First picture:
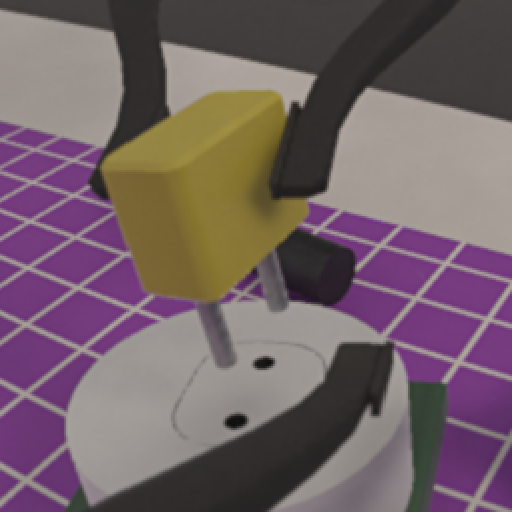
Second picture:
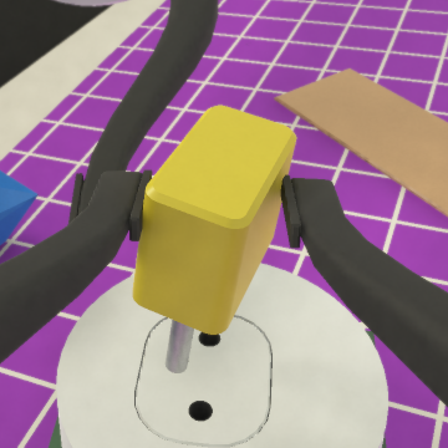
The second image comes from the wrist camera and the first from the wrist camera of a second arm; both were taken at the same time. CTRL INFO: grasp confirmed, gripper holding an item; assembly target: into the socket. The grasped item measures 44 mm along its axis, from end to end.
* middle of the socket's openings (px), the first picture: (250, 391)
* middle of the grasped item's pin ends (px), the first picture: (254, 335)
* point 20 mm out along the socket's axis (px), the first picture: (235, 307)
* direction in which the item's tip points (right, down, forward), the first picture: [0.16, 0.87, 0.46]
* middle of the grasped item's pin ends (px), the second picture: (194, 332)
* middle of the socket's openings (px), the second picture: (205, 372)
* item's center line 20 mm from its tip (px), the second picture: (208, 258)
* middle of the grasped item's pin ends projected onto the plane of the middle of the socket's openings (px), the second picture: (193, 376)
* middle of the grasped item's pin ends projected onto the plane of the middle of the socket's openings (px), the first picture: (263, 388)
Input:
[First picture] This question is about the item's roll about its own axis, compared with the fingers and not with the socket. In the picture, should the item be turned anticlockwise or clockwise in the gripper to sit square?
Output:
anticlockwise
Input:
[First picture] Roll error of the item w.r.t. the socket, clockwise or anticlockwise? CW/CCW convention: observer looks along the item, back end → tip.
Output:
clockwise
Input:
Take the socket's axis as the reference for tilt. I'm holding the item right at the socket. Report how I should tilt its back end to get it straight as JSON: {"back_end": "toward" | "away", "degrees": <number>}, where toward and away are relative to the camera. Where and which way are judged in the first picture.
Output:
{"back_end": "toward", "degrees": 2}
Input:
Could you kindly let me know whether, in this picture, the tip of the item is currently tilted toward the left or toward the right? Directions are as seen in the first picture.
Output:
The tip is tilted toward the right.
